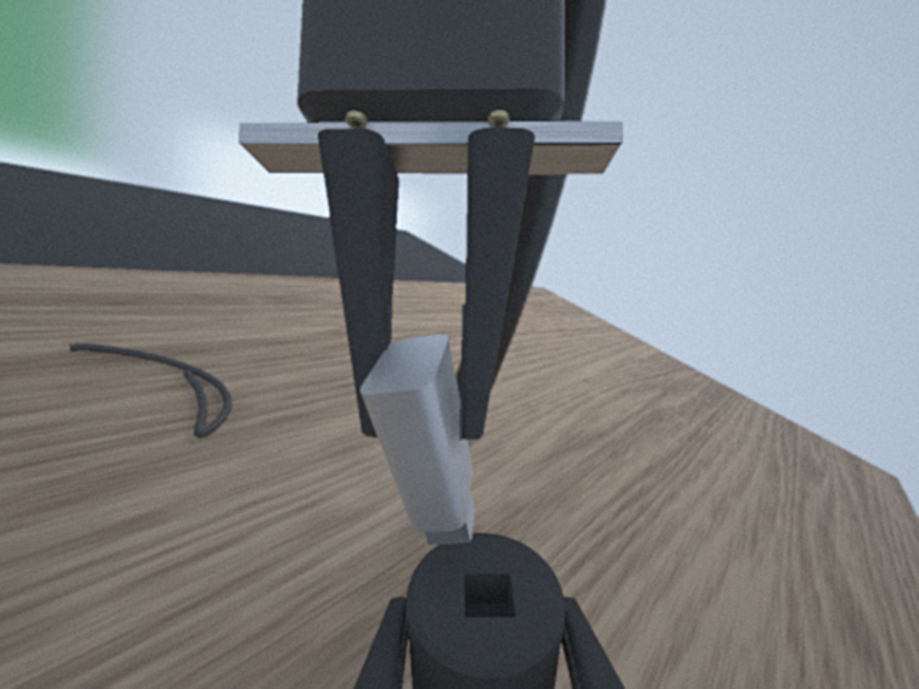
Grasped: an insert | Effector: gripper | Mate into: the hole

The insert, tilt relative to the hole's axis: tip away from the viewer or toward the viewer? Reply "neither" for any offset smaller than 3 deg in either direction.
neither
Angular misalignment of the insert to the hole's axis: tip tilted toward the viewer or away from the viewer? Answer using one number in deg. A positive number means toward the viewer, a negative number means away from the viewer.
-1
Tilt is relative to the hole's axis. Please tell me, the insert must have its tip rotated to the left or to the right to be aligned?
To the left.
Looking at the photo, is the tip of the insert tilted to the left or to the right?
To the right.
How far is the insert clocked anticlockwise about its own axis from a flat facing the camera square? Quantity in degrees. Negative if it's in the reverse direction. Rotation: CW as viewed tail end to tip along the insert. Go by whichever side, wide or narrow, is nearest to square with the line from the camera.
-19
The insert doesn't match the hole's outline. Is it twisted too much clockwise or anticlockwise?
clockwise
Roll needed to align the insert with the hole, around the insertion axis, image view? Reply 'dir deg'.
ccw 7
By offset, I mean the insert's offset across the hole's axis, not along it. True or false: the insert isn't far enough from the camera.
False
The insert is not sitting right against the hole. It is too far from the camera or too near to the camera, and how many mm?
Too far from the camera, by 13 mm.
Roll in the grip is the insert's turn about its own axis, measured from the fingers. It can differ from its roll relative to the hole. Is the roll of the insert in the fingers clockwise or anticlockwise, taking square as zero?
clockwise
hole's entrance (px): (488, 593)
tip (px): (452, 527)
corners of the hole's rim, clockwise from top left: (464, 573), (510, 573), (515, 616), (464, 616)
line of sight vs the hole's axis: 38 deg
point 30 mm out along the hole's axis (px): (492, 496)
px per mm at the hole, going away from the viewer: 3.7
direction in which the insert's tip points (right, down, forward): [0.19, 0.90, 0.38]
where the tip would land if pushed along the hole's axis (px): (452, 548)
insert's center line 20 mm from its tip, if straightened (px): (452, 465)
